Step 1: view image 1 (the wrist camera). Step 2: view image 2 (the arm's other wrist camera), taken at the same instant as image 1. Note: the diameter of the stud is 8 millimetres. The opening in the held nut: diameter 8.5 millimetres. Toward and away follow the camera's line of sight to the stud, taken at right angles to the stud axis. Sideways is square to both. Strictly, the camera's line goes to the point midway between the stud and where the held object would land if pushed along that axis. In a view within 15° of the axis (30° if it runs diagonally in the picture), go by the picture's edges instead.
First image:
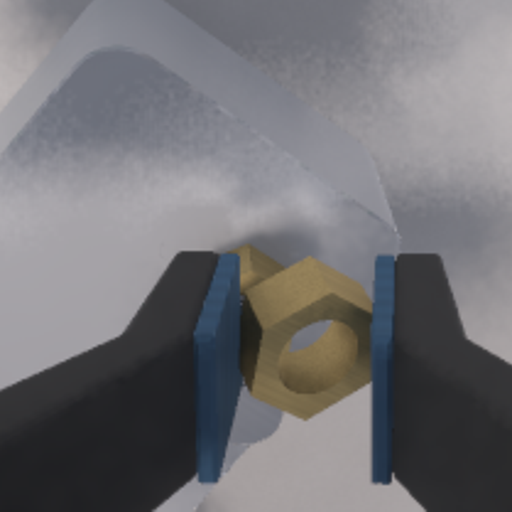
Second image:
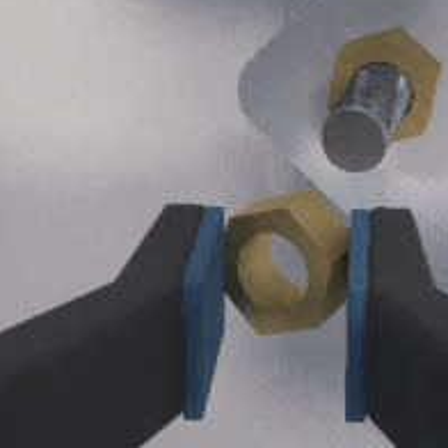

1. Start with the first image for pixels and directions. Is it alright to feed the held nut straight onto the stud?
No. Tilt the held nut's tail end 12.7° to the left and 5.1° nearer to the camera, pivoting on its leading end. Shift the held nut 6.2 mm to the left and 12.0 mm further from the camera. Then push it straight on.

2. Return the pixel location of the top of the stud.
x=248, y=415

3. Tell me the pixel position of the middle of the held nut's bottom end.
x=297, y=316

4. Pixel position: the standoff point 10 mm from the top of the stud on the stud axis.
x=253, y=481

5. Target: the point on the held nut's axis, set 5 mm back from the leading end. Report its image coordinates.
x=312, y=346

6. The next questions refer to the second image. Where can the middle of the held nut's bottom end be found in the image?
x=302, y=249

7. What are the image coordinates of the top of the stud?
x=353, y=141

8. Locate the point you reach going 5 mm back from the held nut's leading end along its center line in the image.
x=280, y=266

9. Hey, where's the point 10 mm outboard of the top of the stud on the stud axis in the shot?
x=332, y=175

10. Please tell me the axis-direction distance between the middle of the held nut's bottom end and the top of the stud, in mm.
1.7

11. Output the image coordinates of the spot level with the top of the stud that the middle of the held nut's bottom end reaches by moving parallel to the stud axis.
x=305, y=243

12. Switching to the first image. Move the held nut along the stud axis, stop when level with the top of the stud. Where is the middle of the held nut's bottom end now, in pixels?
x=295, y=307
